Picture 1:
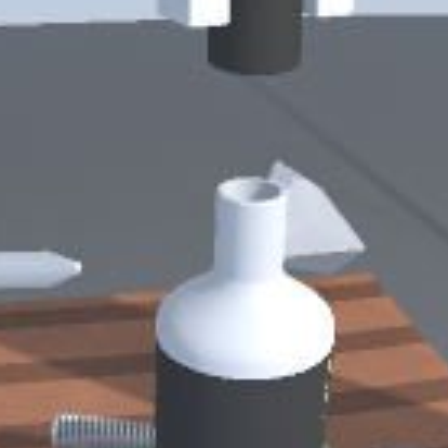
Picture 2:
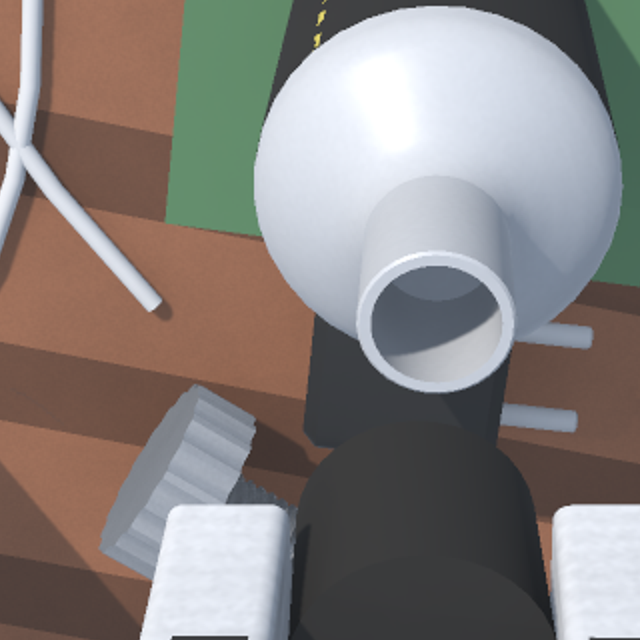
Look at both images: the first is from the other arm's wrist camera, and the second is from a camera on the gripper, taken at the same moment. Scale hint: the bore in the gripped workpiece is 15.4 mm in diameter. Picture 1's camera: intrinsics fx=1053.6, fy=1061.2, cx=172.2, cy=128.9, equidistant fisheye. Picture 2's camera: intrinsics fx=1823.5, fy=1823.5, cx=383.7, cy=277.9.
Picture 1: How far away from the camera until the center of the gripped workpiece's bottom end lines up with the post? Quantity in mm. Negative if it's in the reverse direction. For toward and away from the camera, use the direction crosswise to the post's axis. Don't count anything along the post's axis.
-4.6
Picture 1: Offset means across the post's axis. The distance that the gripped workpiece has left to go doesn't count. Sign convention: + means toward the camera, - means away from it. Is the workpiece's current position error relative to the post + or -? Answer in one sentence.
The error is -.
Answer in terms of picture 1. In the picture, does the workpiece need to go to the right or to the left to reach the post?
It needs to go to the right.
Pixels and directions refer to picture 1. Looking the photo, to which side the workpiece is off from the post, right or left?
Left
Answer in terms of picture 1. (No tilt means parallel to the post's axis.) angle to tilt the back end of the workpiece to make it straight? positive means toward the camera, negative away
-3°
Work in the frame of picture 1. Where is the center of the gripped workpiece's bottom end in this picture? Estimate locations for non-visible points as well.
[254, 61]
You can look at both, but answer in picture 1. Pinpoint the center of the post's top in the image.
[252, 189]
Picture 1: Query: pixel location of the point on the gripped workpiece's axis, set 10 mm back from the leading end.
[255, 14]
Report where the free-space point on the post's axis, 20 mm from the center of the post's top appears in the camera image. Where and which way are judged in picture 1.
[256, 98]
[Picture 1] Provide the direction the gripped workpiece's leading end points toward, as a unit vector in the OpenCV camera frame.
[0.00, 0.93, 0.37]
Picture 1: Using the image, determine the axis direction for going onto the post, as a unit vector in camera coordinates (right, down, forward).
[-0.02, 0.95, 0.31]
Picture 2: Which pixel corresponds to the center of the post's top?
[436, 325]
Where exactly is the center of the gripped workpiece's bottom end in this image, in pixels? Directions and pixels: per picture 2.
[415, 525]
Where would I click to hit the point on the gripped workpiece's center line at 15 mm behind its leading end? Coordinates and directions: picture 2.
[421, 632]
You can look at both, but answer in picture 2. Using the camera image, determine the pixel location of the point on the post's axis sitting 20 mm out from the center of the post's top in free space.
[435, 436]
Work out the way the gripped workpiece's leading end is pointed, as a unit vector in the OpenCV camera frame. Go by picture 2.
[-0.01, -0.40, 0.92]
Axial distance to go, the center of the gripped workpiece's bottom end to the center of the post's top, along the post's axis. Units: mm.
26.5 mm
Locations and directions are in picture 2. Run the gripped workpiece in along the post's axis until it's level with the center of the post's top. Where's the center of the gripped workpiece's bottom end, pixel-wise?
[419, 366]
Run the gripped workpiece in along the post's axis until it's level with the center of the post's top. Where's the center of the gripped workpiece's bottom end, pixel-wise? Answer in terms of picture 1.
[249, 181]
